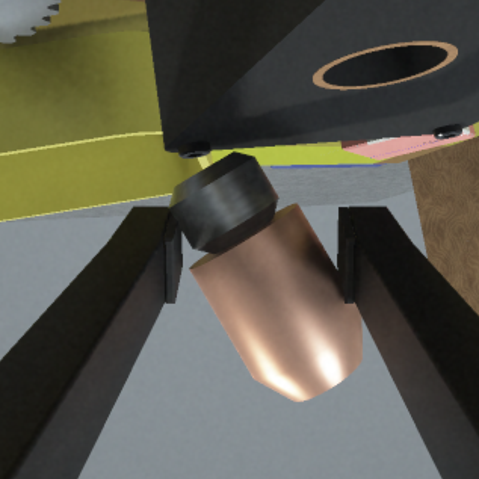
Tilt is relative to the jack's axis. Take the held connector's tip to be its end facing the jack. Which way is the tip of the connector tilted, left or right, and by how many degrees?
Left, 21 degrees
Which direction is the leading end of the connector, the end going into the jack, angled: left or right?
left
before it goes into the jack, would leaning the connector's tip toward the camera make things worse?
yes
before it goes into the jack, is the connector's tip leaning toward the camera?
yes
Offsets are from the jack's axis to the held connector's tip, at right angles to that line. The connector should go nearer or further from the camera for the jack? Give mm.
Nearer, 30 mm.
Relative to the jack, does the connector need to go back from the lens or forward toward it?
Forward toward the lens, 30 mm.
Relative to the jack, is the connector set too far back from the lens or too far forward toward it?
Too far back from the lens, 30 mm.
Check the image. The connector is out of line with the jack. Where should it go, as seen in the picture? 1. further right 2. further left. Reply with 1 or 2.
1
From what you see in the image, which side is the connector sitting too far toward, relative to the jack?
The left
